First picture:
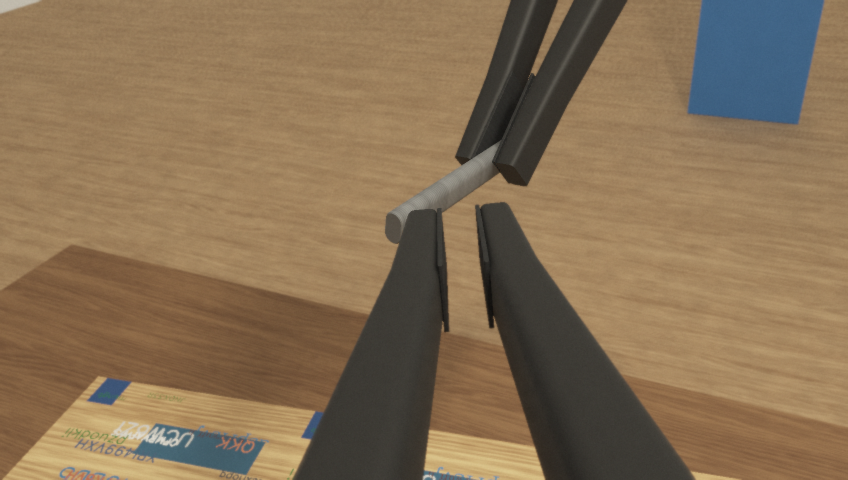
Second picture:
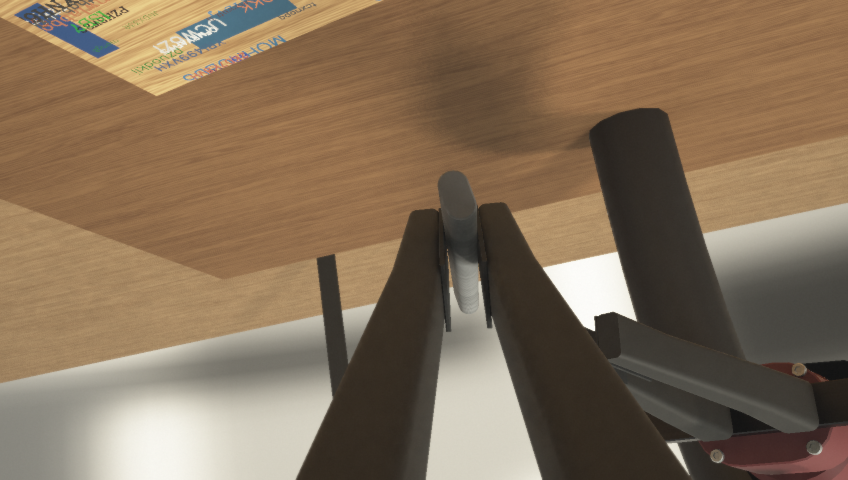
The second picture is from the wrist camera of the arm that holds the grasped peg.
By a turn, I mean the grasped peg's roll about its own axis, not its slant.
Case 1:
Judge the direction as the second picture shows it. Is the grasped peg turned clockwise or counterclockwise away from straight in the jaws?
counterclockwise
